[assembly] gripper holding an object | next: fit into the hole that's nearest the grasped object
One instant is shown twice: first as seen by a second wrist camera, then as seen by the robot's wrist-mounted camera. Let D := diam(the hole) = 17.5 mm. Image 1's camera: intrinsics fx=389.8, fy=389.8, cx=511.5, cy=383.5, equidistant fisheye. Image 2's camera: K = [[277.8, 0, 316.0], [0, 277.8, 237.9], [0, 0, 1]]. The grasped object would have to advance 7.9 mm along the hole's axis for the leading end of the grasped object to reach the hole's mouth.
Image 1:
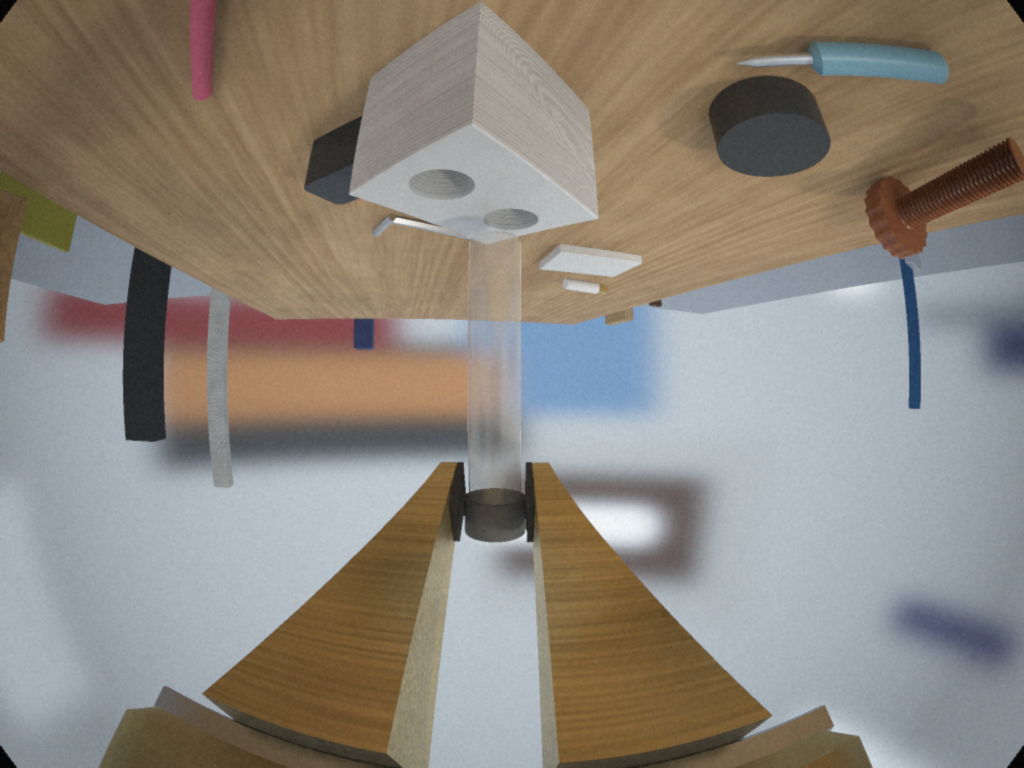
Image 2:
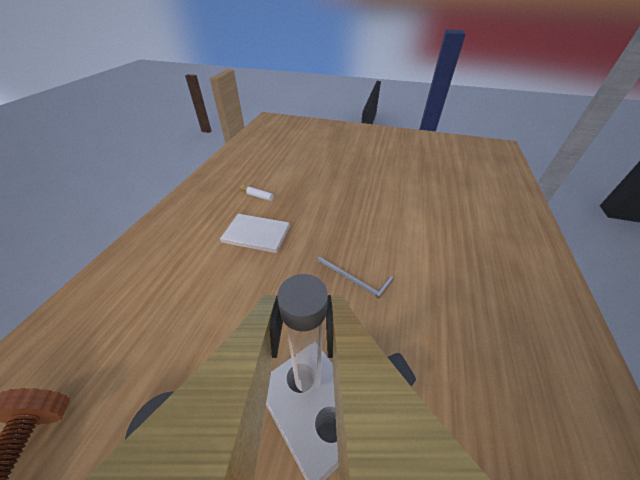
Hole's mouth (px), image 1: [510, 220]
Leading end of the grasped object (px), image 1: [495, 239]
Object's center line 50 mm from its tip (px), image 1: [494, 405]
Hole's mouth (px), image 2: [300, 377]
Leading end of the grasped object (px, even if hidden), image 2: [307, 378]
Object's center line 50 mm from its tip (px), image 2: [305, 340]
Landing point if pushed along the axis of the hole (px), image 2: [308, 383]
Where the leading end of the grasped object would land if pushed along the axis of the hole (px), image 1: [495, 215]
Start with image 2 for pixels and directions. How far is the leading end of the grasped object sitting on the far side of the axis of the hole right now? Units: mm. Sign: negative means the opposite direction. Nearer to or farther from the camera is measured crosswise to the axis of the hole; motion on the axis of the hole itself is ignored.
-4
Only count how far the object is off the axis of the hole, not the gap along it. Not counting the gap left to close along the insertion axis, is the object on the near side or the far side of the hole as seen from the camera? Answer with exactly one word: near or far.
near
